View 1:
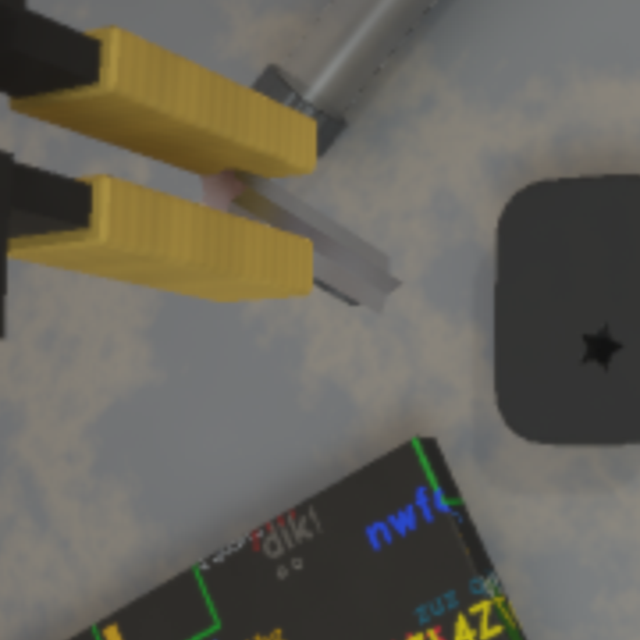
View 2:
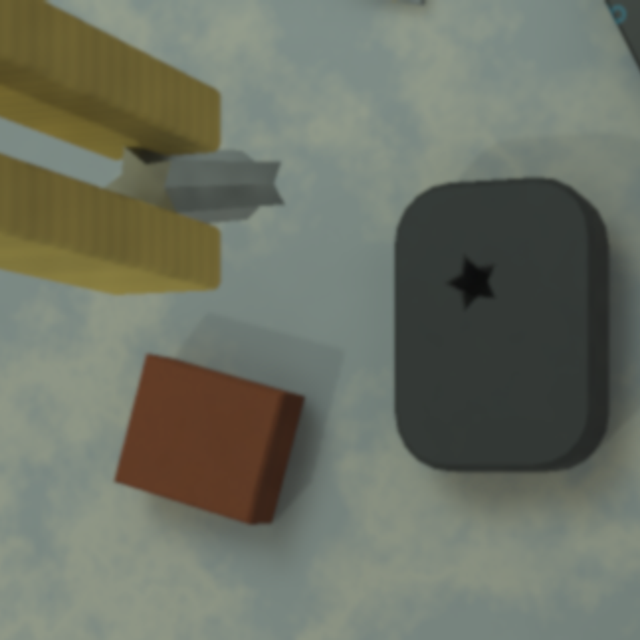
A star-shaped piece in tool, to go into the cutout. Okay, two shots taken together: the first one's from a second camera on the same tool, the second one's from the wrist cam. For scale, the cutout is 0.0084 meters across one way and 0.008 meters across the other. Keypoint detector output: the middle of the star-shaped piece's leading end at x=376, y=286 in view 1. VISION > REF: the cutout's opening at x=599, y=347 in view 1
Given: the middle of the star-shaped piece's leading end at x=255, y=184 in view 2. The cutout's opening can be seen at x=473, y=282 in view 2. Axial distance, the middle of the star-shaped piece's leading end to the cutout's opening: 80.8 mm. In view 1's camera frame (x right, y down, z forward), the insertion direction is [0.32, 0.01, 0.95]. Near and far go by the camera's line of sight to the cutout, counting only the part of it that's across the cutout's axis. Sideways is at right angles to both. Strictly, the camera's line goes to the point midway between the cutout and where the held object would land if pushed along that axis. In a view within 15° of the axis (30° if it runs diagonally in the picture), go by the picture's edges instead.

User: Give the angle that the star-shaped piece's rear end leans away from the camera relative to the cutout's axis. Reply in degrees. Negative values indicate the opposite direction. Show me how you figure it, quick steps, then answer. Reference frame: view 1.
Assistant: Tip at x=376, y=286
30 mm back along its center line: x=222, y=193
If it were straight, that would be at x=240, y=249
The difference has a component of 36.8 px away from the camera
At about 7.63 px/mm, that's 36.8 / 7.63 = 4.8 mm
Its rear end leans asin(4.8 / 30) = 9° that way, so its tip points towards the camera
=> +9
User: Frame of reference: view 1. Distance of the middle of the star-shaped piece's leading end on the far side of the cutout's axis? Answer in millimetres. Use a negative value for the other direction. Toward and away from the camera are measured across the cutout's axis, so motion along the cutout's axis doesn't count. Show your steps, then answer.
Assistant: View 1: tip at x=376, y=286, cutout at x=599, y=347
View 2: tip at x=255, y=184, cutout at x=473, y=282
Let g be the gap along the axis, d the offset away from view 1's camera, and s the offset downward in view 1
s ≈ 0.1 mm
In view 1 it looks 28.3 mm out along the axis: 0.34 g + 0.94 d = 28.3
In view 2 it looks 26.8 mm out along the axis: 0.34 g - 0.93 d + 0.13 s = 26.8
Solving: g = 81.0 mm, d = 0.8 mm
=> +0.8
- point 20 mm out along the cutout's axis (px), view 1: x=558, y=335
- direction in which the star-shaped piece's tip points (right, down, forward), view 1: [0.41, 0.22, 0.89]
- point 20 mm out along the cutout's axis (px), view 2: x=431, y=264
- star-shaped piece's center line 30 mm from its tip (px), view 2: x=143, y=188
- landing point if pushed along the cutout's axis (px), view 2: x=478, y=283
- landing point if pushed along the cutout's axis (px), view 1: x=594, y=346
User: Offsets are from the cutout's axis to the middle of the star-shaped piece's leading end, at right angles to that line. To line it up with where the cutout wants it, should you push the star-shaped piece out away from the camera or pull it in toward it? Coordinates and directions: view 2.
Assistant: Push out
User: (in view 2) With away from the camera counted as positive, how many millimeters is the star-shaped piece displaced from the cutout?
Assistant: -0.8 mm
